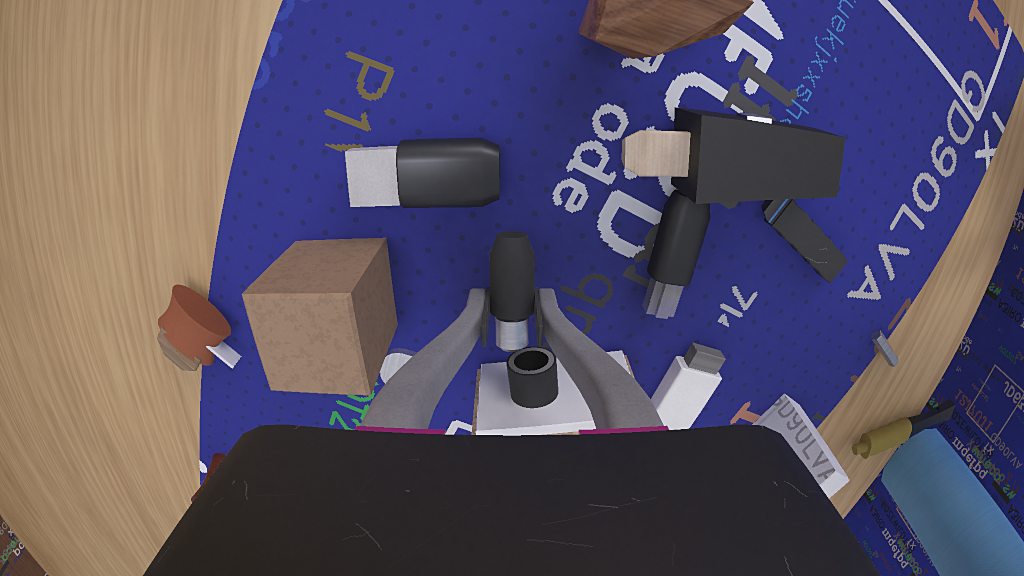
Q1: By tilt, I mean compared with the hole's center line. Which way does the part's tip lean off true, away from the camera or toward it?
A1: Toward
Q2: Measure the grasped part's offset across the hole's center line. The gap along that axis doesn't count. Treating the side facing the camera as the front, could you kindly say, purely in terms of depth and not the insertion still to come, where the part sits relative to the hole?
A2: Behind it
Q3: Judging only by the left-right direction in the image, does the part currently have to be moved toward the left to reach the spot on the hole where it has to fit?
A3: No
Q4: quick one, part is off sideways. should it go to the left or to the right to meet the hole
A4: to the right
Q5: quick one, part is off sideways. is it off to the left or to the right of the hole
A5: to the left
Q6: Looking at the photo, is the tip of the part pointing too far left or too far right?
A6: It's pointing too far left.
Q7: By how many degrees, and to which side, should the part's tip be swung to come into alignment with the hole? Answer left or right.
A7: 6.2 degrees, right
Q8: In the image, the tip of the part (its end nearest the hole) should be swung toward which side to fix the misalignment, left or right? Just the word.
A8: right
